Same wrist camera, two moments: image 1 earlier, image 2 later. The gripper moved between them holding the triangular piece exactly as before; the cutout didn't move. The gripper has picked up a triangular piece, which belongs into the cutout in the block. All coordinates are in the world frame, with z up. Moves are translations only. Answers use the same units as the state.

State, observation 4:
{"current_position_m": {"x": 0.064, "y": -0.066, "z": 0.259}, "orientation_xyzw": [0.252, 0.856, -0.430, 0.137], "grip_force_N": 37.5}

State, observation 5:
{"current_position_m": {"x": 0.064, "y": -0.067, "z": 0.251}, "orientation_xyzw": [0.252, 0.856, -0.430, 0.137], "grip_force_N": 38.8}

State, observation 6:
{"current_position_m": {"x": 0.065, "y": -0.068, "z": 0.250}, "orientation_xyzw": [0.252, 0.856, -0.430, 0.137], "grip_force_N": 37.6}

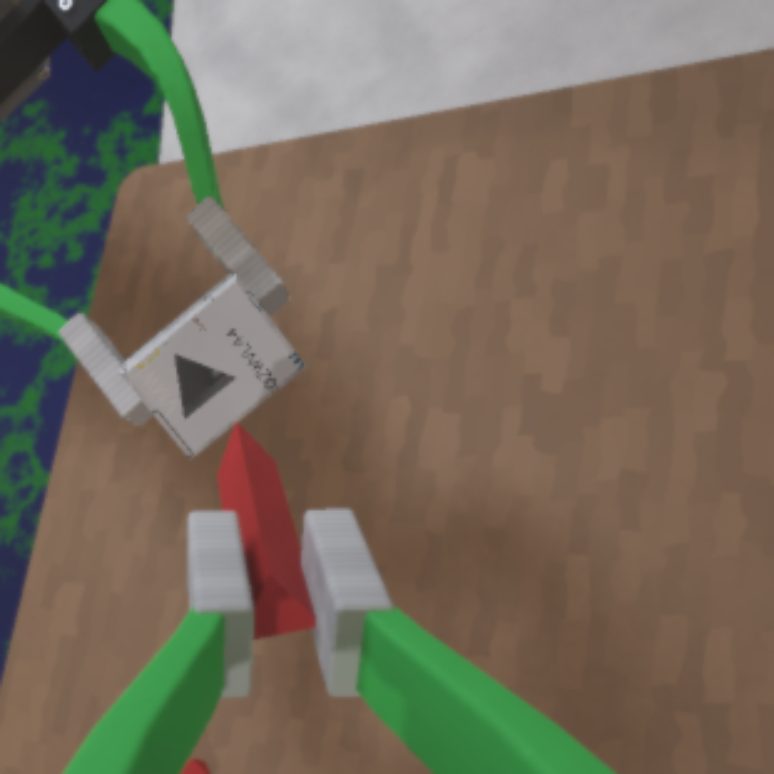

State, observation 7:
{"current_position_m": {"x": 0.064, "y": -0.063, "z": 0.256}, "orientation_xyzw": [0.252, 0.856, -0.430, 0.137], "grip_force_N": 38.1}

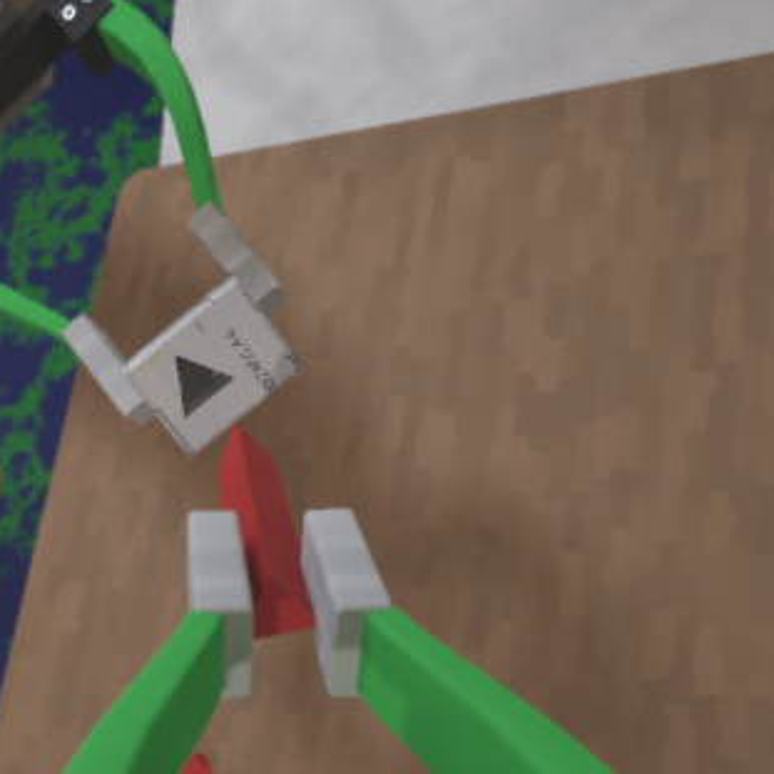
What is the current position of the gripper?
{"x": 0.064, "y": -0.063, "z": 0.256}
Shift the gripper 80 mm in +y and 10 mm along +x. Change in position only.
{"x": 0.010, "y": 0.080, "z": 0.000}
